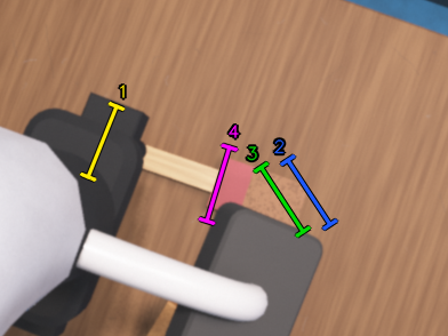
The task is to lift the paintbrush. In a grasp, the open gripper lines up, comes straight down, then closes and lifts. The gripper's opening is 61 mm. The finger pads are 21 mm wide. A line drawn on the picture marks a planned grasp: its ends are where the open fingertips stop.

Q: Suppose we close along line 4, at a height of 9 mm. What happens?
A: It's held firmly, and lifts cleanly.
